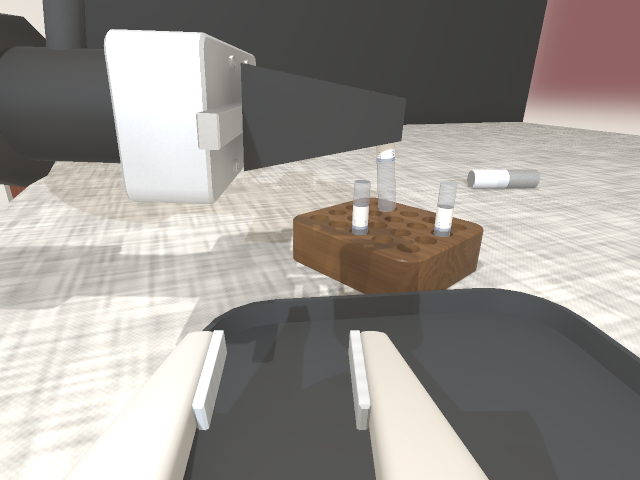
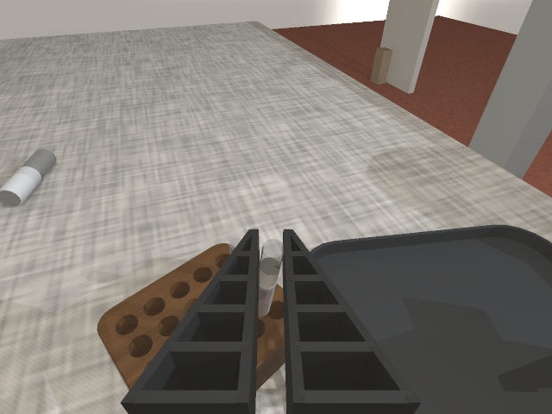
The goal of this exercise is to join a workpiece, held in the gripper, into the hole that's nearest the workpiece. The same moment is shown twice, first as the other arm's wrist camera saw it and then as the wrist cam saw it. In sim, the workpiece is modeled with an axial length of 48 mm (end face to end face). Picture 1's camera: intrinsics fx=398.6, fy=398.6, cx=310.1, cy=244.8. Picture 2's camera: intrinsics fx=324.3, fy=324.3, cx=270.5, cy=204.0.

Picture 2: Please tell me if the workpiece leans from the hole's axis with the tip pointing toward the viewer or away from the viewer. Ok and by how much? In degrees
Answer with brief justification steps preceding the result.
If it were straight, the workpiece would be seen about 33° from end-on
It's seen about 26° from end-on
Its upper end leans 33 - 26 = 7° toward the viewer, so its tip points away from the viewer
So: away, 7°
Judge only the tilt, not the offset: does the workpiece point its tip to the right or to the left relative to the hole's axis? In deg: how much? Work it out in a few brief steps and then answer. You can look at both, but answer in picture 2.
Tip at (260, 308)
30 mm back along its center line: (268, 274)
If it were straight, that would be at (259, 266)
The difference has a component of 8.3 px to the right
At about 2.52 px/mm, that's 8.3 / 2.52 = 3.3 mm
Its upper end leans asin(3.3 / 30) = 6° that way, so its tip points to the left
So: left, 6°
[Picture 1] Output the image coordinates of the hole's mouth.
(382, 239)
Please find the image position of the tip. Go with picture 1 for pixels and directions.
(386, 208)
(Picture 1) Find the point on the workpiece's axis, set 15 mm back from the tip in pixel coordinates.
(386, 178)
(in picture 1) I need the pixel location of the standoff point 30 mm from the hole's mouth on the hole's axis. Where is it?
(387, 179)
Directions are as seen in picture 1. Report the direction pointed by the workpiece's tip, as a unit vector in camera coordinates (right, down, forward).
[0.11, 0.87, 0.48]
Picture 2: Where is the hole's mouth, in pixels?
(254, 328)
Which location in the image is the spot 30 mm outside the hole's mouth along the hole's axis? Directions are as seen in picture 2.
(252, 291)
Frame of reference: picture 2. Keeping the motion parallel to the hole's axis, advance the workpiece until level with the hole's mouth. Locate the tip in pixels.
(261, 328)
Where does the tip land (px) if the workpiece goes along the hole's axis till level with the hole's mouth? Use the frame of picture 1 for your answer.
(383, 241)
